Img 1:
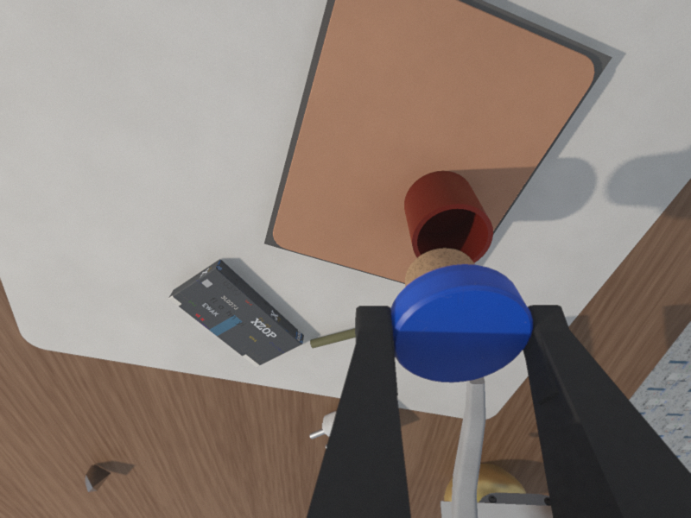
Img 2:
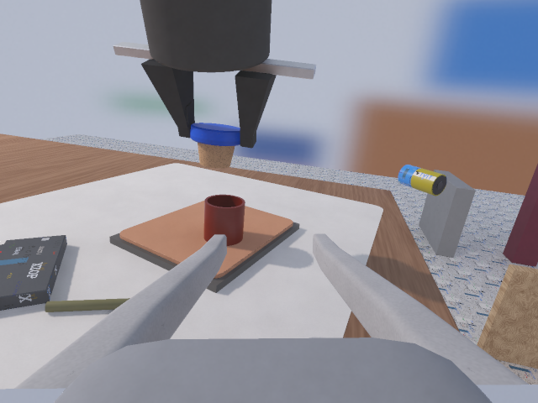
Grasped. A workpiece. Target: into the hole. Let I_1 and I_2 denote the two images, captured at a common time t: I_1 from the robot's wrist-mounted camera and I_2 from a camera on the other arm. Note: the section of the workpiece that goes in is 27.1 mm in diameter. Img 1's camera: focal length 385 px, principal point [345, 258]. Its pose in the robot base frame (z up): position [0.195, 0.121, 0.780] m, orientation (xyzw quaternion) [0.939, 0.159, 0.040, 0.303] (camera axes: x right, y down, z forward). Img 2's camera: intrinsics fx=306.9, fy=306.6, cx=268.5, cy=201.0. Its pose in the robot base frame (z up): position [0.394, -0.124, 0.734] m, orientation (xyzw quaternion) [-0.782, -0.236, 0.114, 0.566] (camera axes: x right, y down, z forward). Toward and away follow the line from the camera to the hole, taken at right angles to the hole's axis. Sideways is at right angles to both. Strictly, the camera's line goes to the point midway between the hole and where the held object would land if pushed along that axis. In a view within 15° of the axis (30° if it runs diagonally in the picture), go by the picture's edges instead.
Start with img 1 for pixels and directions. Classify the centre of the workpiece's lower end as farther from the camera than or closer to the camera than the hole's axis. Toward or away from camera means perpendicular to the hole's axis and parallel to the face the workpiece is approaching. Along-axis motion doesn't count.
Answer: closer

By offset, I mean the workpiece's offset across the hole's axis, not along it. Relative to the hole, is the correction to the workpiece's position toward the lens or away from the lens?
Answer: Away from the lens

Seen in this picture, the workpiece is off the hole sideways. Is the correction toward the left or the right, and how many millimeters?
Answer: Toward the right, 8.2 mm

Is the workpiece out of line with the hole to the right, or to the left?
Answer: left

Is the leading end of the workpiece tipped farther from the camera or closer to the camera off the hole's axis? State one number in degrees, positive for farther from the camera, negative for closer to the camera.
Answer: -1
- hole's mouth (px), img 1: [452, 239]
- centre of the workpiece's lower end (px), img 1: [439, 276]
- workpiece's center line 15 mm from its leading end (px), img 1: [450, 308]
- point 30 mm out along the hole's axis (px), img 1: [470, 289]
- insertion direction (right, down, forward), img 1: [0.02, -0.58, 0.81]
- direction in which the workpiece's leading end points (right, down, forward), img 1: [-0.01, -0.58, 0.81]
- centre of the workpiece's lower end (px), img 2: [215, 164]
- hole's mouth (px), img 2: [225, 200]
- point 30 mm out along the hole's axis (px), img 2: [226, 163]
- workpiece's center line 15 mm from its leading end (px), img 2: [216, 144]
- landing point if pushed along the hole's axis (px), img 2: [214, 198]
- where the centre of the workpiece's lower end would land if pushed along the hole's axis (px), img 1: [427, 233]

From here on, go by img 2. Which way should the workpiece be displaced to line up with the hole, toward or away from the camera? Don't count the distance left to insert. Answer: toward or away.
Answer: toward

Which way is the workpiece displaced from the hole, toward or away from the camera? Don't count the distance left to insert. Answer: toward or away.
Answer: away
